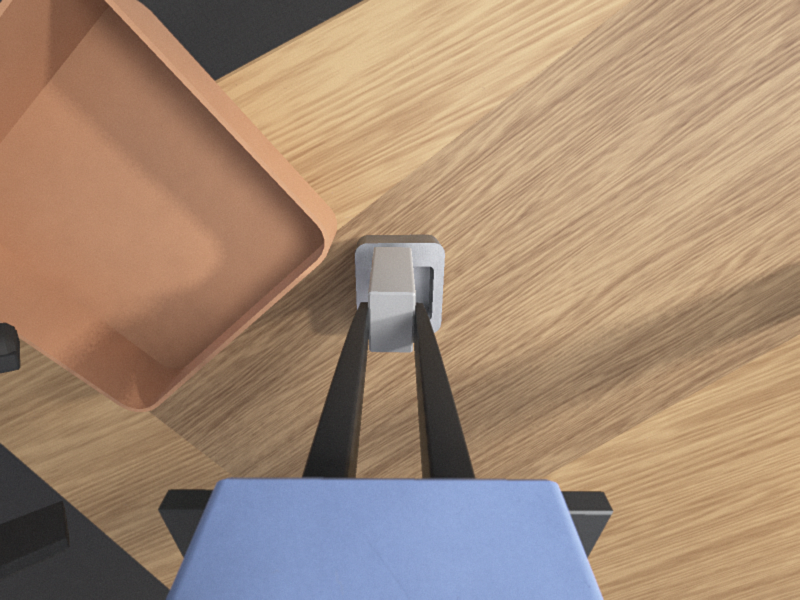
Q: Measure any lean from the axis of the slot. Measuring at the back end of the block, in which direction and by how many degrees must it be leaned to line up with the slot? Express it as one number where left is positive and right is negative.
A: -5°
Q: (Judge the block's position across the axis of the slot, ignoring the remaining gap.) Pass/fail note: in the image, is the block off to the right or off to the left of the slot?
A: Off to the left
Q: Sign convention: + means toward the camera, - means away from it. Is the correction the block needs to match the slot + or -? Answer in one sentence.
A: The correction is -.
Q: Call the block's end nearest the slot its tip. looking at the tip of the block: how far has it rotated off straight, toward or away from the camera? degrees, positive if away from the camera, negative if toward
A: -8°
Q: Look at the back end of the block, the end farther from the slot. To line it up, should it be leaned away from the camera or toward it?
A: Toward it
